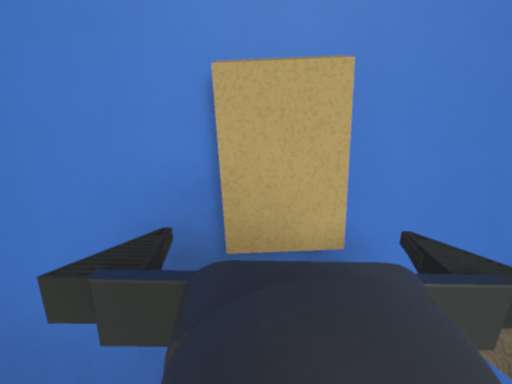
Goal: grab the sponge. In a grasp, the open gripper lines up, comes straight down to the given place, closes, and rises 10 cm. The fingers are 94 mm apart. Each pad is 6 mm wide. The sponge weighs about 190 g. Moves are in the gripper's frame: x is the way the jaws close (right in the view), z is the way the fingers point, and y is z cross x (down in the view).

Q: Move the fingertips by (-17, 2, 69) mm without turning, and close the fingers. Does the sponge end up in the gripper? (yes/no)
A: no

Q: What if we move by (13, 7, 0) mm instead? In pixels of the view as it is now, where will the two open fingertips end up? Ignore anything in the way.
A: (204, 248) and (427, 251)

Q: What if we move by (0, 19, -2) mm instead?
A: (174, 275) and (394, 278)

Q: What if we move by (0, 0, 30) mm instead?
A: (185, 204) and (377, 207)
